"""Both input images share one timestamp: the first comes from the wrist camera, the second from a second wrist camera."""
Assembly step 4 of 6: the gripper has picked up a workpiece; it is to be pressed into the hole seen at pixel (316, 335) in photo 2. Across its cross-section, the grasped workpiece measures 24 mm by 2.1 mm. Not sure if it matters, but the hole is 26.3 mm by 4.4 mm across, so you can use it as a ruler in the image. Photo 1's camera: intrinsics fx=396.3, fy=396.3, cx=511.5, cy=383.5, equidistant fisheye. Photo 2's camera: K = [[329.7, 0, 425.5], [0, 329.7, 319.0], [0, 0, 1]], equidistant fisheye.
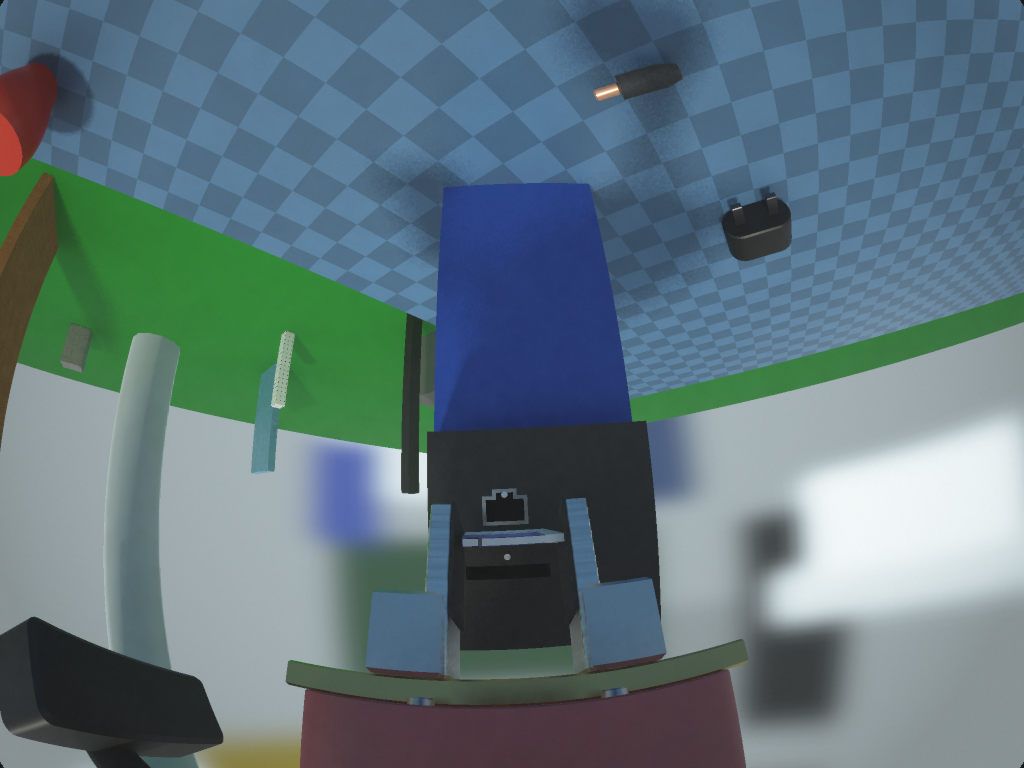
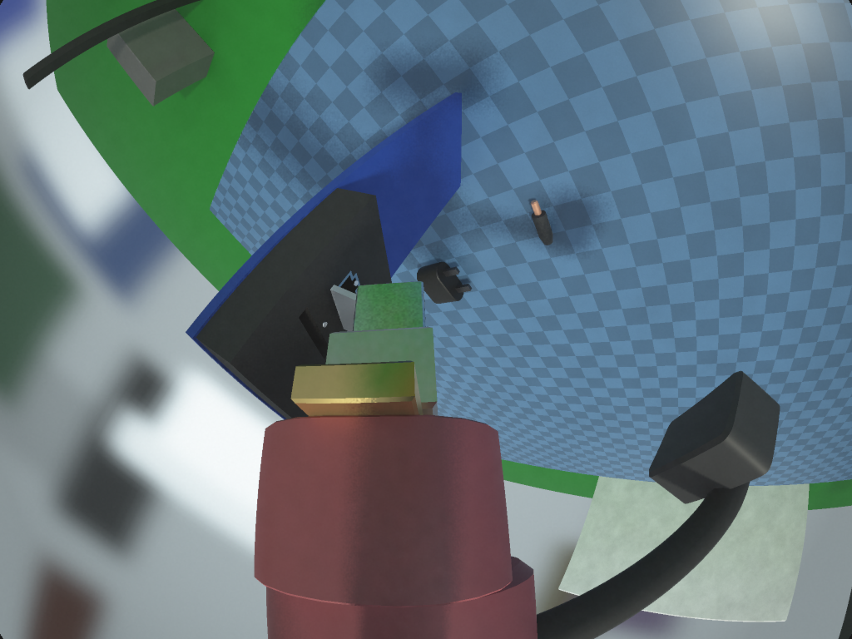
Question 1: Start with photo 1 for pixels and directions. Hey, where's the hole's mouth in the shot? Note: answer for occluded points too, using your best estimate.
(508, 572)
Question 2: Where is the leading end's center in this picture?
(504, 534)
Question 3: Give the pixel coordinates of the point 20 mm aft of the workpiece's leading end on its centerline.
(509, 537)
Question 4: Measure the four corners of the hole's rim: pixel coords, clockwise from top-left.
(465, 566), (549, 562), (550, 576), (466, 580)
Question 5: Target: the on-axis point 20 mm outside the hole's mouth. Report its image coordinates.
(507, 583)
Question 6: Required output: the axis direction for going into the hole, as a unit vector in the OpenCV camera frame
[0.00, 0.31, 0.95]
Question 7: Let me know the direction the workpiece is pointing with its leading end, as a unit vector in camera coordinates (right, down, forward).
[-0.08, 0.32, 0.94]
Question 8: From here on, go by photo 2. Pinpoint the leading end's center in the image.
(338, 308)
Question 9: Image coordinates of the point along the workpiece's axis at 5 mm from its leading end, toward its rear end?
(350, 313)
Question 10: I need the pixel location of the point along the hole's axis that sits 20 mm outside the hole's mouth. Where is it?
(365, 358)
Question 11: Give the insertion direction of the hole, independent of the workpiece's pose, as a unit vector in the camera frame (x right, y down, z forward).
[-0.90, -0.34, 0.29]
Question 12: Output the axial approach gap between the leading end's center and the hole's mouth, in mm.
1.1
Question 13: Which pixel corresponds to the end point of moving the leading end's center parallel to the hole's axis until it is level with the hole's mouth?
(336, 307)
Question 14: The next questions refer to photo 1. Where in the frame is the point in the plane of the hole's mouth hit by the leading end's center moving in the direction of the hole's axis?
(504, 533)
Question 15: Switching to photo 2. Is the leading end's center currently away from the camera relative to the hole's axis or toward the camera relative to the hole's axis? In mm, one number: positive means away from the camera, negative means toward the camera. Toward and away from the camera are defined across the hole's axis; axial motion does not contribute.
4.6
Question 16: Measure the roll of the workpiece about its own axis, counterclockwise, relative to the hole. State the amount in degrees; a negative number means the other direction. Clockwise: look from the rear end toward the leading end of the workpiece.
0
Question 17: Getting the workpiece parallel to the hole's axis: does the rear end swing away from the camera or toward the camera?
Toward
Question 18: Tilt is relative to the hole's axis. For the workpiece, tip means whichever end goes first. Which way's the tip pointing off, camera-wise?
Toward the camera.
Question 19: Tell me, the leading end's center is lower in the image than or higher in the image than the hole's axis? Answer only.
Higher
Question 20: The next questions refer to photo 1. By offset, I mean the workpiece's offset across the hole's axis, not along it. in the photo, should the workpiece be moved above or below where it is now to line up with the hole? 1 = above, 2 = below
2
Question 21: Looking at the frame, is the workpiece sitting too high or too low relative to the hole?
Too high
